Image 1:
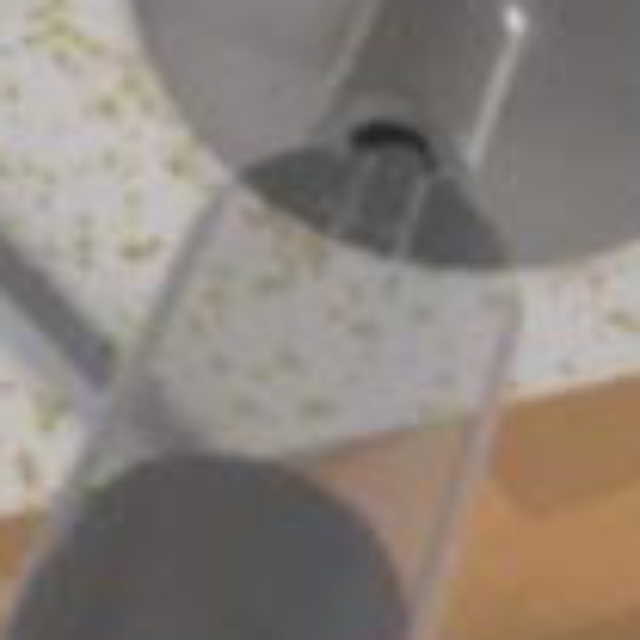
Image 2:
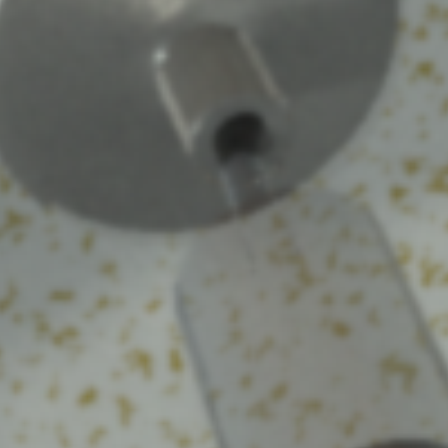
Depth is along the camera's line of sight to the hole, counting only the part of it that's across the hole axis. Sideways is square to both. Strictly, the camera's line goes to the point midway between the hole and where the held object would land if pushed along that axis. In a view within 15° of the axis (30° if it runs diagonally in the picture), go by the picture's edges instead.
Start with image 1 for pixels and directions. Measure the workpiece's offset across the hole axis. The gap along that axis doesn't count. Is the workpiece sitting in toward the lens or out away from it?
in
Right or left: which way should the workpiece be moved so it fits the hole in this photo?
left
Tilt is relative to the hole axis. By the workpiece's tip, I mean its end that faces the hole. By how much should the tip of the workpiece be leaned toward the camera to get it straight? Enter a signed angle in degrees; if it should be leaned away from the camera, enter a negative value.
5.7°
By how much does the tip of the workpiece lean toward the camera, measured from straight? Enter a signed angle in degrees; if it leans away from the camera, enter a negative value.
-5.7°
